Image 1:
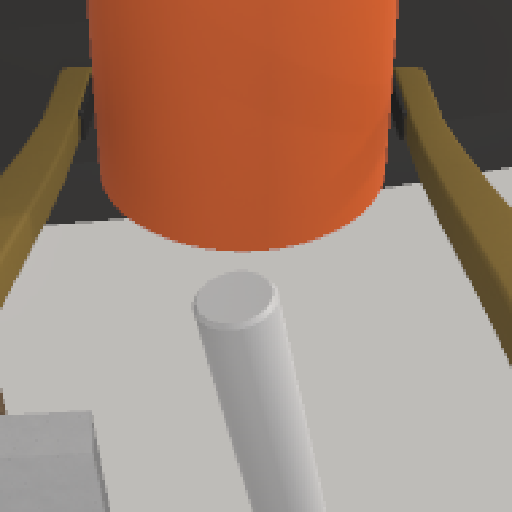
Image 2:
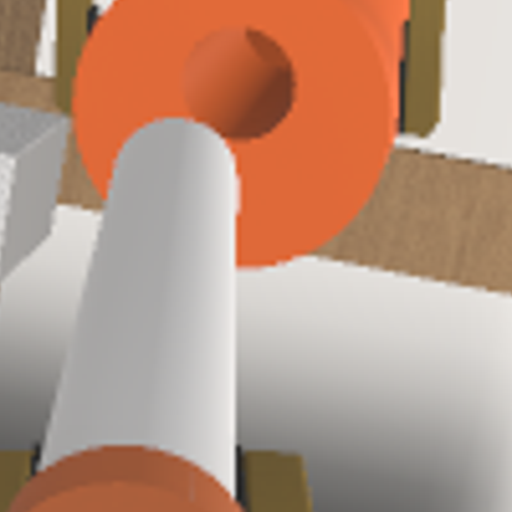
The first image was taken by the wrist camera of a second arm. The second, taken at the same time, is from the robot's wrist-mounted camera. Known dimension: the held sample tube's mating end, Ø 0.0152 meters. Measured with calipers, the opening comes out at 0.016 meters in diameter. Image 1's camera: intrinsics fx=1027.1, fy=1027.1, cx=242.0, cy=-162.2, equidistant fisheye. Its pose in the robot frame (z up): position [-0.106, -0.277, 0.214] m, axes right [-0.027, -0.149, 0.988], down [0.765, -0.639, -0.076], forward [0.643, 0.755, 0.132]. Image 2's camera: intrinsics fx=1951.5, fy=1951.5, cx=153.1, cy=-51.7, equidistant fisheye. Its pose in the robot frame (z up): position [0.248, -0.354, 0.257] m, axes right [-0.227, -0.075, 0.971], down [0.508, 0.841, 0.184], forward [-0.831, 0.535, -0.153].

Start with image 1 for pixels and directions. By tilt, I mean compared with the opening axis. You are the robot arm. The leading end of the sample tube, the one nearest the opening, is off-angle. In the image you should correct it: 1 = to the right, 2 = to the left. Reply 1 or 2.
1
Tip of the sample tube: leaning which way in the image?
Left
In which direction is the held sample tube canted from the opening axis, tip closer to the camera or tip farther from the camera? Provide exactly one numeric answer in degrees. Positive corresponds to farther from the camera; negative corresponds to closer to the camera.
0
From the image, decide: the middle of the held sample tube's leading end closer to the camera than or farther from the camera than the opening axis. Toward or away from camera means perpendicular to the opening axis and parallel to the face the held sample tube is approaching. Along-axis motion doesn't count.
farther
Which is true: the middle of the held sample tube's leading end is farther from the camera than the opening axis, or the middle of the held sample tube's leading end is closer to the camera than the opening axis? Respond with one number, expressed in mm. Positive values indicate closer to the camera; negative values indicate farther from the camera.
-5.6
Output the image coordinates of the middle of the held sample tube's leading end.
(234, 296)
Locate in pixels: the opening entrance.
(249, 177)
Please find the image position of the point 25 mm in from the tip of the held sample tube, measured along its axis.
(257, 388)
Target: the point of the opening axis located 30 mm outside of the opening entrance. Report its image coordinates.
(248, 316)
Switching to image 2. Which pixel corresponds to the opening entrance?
(238, 84)
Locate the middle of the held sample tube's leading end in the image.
(175, 176)
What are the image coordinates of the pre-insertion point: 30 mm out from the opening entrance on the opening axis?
(196, 132)
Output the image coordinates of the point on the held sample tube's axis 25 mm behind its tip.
(168, 232)
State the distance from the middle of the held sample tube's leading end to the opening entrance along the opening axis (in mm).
30.4
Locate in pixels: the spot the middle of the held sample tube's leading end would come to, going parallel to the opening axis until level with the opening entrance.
(219, 122)
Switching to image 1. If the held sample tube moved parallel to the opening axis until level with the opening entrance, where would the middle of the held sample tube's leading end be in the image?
(233, 157)
